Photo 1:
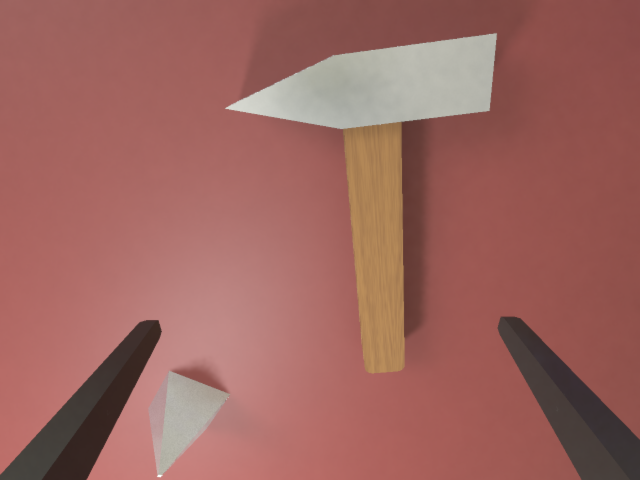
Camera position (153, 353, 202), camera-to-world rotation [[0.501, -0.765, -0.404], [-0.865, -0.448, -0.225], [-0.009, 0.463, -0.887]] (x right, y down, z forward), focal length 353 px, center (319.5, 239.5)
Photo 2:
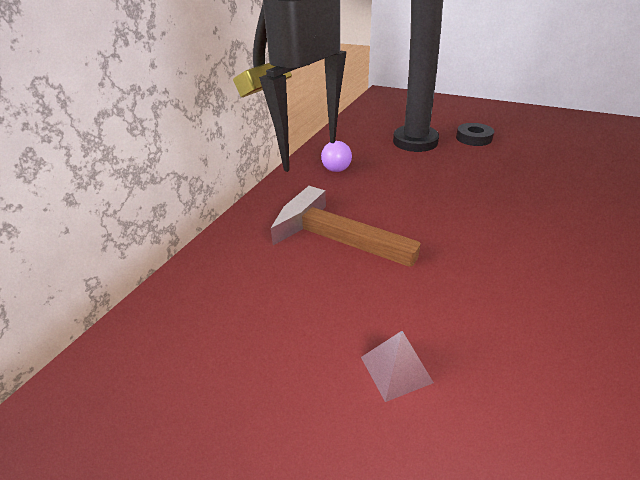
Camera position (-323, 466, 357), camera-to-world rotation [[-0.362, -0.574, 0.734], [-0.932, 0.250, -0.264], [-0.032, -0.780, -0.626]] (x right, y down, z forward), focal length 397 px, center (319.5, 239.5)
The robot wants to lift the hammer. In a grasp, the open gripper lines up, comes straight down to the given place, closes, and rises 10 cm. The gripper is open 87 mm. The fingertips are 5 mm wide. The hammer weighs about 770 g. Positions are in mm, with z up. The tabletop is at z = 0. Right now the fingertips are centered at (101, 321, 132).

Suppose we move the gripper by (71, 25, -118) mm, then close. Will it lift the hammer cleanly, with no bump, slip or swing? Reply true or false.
false
